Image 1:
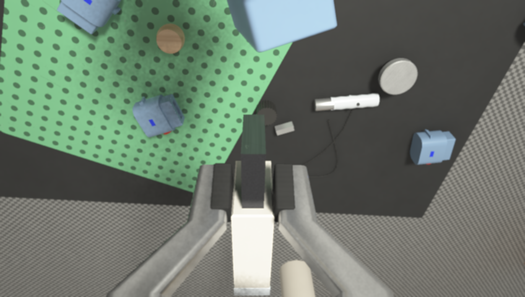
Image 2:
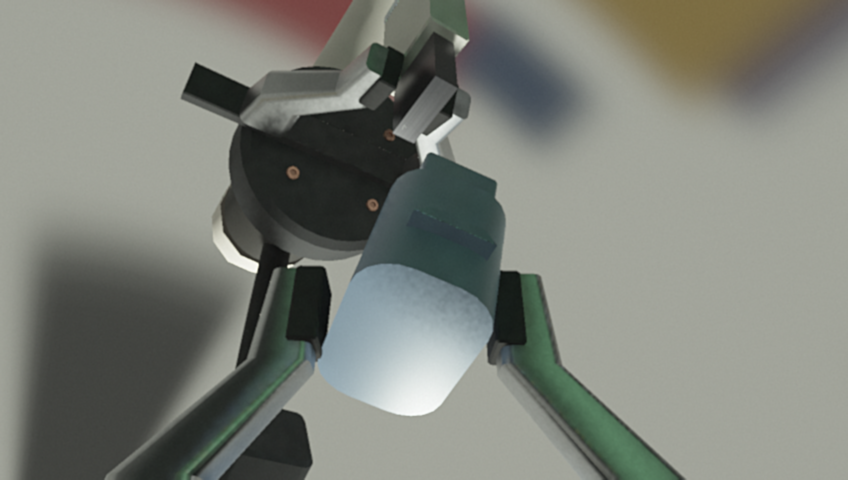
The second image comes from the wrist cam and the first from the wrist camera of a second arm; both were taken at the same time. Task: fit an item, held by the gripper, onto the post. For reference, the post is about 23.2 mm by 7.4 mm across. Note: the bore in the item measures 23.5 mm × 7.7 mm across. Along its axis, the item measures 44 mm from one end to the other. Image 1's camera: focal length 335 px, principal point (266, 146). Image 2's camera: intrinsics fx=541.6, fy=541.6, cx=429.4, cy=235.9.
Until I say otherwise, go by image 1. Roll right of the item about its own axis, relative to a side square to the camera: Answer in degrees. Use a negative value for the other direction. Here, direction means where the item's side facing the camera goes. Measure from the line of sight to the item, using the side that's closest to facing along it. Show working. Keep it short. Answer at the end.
Across its leading end, its midline runs from (244, 38) to (311, 16)
Square to the camera, that would run from (243, 36) to (313, 17)
So it's rolled about 12° right
Final answer: 12
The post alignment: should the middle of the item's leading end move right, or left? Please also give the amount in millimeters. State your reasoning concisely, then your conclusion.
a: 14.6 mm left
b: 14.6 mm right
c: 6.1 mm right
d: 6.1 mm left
Leading end at (278, 27), post at (253, 132)
Gap along the axis ≈ 34.9 mm
Pushed straight on, it lands at (272, 139)
Its miss has a component of 19.1 px right
Scale that way ≈ 3.12 px/mm
Offset = 19.1 / 3.12 = 6.1 mm
Final answer: d
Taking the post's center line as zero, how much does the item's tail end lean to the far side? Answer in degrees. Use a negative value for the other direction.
3
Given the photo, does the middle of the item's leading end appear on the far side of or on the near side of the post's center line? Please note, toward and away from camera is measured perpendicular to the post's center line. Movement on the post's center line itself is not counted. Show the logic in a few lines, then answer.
Image 1: leading end at (278, 27), post at (253, 132)
Image 2: leading end at (437, 217), post at (424, 111)
Let g be the gap along the axis, d the offset away from image 1's camera, and s the offset to the right in image 1
s ≈ 6.1 mm
In image 1 it looks 27.0 mm out along the axis: 0.84 g + 0.55 d - 0.02 s = 27.0
In image 2 it looks 26.4 mm out along the axis: 0.61 g - 0.65 d + 0.46 s = 26.4
Solving: g = 34.7 mm, d = -3.7 mm
Final answer: near side
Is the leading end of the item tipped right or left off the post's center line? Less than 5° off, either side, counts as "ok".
right
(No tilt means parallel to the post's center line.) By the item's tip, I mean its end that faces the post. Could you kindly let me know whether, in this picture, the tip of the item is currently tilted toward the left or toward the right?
The tip is tilted toward the right.
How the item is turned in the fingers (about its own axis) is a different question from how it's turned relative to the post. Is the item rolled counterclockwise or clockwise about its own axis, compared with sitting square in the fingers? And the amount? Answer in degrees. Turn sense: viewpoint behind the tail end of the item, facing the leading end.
clockwise, 19°
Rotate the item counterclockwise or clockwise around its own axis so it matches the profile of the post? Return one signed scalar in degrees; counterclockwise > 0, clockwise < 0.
-12
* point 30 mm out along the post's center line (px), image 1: (254, 40)
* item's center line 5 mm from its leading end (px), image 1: (273, 6)
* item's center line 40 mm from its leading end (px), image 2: (402, 334)
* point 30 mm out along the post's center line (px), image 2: (425, 185)
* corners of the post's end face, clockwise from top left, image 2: (435, 76), (458, 88), (413, 143), (392, 133)
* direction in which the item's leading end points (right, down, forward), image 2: [0.18, -0.61, 0.77]
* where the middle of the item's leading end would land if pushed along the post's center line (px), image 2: (434, 129)
